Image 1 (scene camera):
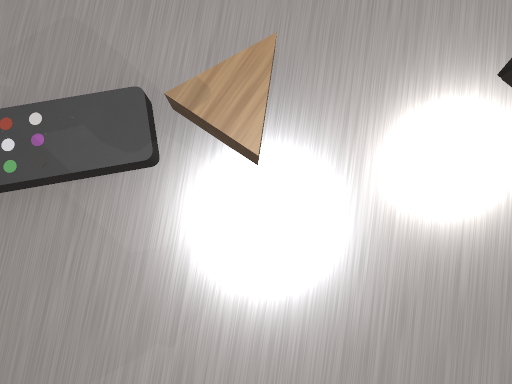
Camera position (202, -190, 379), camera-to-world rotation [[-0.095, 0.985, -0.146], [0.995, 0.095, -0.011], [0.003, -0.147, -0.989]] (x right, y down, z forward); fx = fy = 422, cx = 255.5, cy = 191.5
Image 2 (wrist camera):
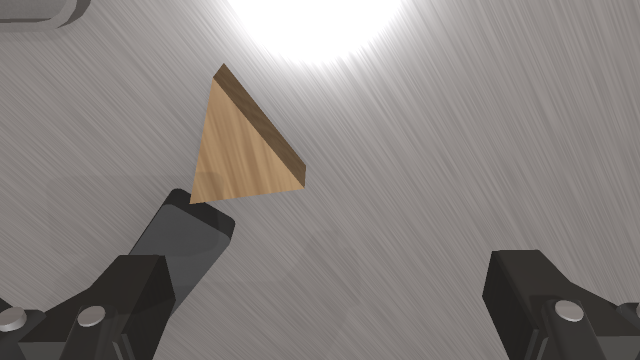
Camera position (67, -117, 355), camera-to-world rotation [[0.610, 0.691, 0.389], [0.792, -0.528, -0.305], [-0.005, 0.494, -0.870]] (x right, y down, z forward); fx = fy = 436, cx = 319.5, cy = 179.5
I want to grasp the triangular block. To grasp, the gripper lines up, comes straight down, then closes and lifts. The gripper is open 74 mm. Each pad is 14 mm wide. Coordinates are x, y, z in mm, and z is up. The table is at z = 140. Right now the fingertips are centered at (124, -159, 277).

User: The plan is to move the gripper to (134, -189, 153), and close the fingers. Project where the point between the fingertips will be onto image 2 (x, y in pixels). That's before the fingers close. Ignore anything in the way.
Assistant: (291, 149)

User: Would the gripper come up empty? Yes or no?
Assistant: Yes

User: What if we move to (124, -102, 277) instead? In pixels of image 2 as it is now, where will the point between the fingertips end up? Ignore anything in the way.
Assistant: (558, 142)

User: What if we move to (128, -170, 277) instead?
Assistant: (303, 306)

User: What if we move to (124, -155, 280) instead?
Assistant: (340, 277)

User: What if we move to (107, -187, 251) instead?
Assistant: (215, 225)
